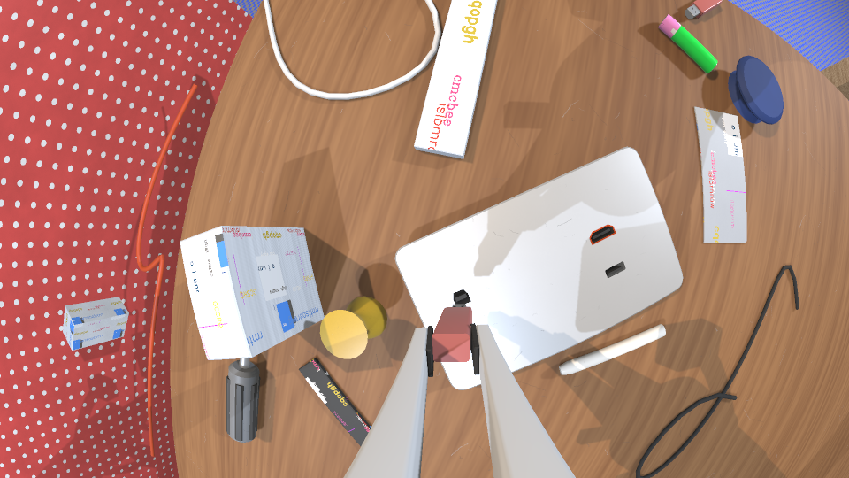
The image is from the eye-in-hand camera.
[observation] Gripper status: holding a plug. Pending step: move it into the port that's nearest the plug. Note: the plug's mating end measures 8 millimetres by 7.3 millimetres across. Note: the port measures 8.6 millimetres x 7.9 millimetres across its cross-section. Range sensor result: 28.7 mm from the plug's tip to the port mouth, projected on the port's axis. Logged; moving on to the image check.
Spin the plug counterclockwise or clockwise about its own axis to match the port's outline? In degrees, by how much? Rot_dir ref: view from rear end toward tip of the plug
21.4 deg counterclockwise

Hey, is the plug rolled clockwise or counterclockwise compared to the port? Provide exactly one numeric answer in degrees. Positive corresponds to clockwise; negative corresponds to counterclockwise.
21.4

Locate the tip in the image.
(459, 311)

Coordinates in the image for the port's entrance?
(461, 297)

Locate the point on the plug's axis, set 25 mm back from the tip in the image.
(456, 326)

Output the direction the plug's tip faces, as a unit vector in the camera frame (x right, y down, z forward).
[0.14, 0.00, 0.99]

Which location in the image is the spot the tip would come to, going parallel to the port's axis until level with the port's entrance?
(462, 299)
